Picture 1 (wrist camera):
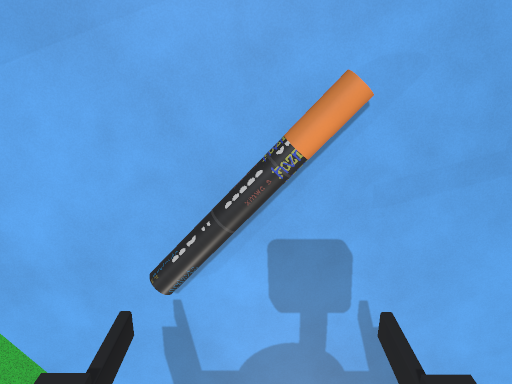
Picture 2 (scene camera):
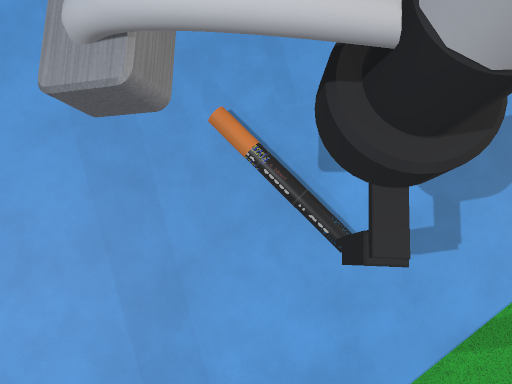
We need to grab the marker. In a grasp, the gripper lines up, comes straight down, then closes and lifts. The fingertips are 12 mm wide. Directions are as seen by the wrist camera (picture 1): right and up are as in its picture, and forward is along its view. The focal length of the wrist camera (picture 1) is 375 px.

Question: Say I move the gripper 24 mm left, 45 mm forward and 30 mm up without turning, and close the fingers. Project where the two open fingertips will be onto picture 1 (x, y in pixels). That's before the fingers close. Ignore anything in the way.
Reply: (114, 235) and (303, 236)

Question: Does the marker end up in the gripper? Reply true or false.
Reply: true

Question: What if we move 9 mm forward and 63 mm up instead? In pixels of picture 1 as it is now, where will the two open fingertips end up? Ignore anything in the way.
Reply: (140, 164) and (371, 165)
